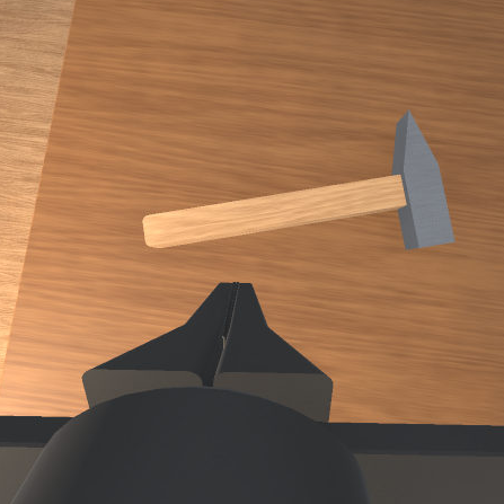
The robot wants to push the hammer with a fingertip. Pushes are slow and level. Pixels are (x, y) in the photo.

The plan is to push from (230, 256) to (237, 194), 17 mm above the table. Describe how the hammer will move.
It slides, and turns clockwise by about 15° (seen from above).
